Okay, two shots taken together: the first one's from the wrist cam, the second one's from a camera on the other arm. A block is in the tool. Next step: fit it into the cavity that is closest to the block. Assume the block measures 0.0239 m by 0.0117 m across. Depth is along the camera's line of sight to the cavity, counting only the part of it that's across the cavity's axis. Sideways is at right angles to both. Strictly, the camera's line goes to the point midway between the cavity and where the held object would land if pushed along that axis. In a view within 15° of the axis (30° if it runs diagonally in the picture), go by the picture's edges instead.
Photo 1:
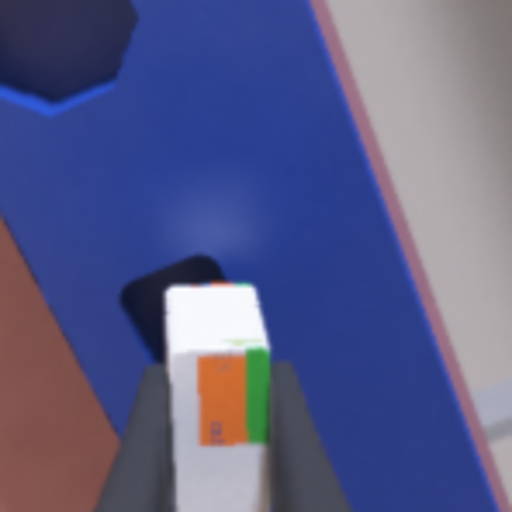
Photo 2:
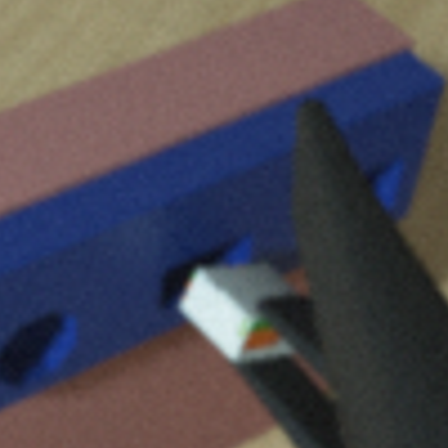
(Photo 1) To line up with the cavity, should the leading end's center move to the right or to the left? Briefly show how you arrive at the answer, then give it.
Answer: Leading end at (211, 370), cavity at (201, 353)
Gap along the axis ≈ 6.9 mm
Pushed straight in, it lands at (211, 349)
Its miss has a component of 10.1 px to the right
Scale that way ≈ 7.24 px/mm
Offset = 10.1 / 7.24 = 1.4 mm
Final answer: left
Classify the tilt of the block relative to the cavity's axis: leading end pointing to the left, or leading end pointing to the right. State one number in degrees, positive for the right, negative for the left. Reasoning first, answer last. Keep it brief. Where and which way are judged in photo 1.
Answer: Leading end at (211, 370)
20 mm back along its center line: (221, 437)
If it were straight, that would be at (212, 440)
The difference has a component of 8.7 px to the right
At about 8.31 px/mm, that's 8.7 / 8.31 = 1.0 mm
Its rear end leans asin(1.0 / 20) = 3° that way, so its leading end points to the left
Final answer: -3
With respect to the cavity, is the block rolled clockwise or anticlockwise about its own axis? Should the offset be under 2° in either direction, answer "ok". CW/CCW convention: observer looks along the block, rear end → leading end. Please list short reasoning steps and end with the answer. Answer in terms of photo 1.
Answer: Across its leading end, its midline runs from (168, 372) to (255, 368)
Matched to the cavity, that would run from (172, 387) to (252, 353)
So it's rolled about 22° clockwise
Final answer: clockwise
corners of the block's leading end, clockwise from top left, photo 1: (164, 287), (254, 283), (255, 448), (171, 452)
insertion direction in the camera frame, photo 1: [0.01, -0.52, 0.85]
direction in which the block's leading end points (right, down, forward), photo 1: [-0.04, -0.50, 0.86]
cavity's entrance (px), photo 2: (205, 271)
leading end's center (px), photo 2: (223, 285)
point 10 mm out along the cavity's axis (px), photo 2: (231, 297)
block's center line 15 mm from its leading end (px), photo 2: (263, 323)
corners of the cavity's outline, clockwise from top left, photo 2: (162, 271), (253, 230), (246, 272), (158, 313)
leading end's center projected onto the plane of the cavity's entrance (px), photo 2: (206, 267)
